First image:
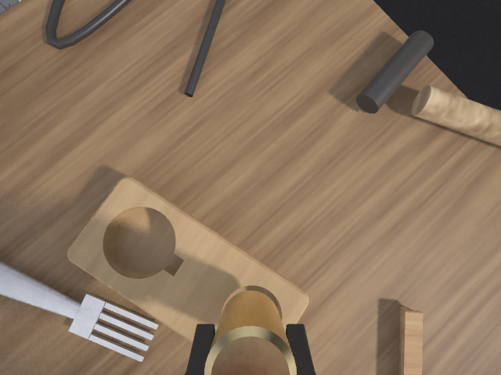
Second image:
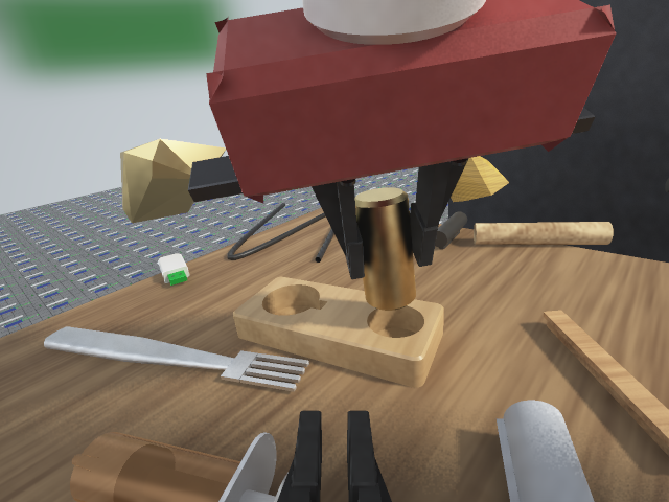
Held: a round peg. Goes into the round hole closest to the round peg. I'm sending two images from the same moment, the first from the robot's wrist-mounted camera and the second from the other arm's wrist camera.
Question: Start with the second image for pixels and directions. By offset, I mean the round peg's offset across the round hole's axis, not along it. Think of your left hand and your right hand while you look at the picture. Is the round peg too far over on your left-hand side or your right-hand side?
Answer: It's too far over on the left-hand side.
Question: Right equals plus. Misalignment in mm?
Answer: -1.8 mm
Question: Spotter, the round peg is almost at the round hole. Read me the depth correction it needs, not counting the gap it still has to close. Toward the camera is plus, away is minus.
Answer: +1.8 mm
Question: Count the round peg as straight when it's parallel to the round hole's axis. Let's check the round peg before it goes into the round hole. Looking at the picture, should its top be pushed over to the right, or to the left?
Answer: Right
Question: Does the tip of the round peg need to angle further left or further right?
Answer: Further left
